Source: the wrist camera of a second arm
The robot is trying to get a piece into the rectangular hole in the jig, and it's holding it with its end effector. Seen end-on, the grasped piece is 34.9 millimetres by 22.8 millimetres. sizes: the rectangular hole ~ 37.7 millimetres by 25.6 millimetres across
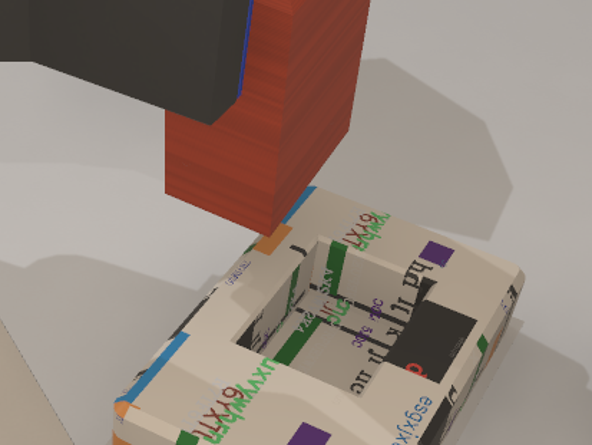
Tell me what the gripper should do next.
Swing the piece's tail end 8 degrees farther from the camera, pivoting on its leading end. Shift the piece 20 mm right and 23 mm closer to the camera. Then push it straight in.
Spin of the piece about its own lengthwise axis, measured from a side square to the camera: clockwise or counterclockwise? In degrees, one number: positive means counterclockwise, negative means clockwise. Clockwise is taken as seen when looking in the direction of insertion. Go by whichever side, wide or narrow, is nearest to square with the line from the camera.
-24
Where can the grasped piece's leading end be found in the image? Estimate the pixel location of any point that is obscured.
(258, 166)
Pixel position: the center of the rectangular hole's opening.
(337, 310)
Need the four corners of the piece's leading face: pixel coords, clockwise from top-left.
(251, 101), (340, 136), (266, 236), (173, 196)
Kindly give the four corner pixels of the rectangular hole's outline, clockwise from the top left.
(319, 237), (433, 282), (358, 393), (235, 340)
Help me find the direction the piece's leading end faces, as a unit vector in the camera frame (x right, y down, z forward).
[-0.04, 0.53, 0.85]
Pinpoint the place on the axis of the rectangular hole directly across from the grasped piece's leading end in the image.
(350, 252)
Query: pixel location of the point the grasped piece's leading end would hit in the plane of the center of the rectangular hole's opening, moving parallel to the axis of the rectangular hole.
(250, 223)
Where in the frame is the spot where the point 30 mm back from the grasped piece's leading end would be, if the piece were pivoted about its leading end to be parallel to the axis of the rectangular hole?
(278, 21)
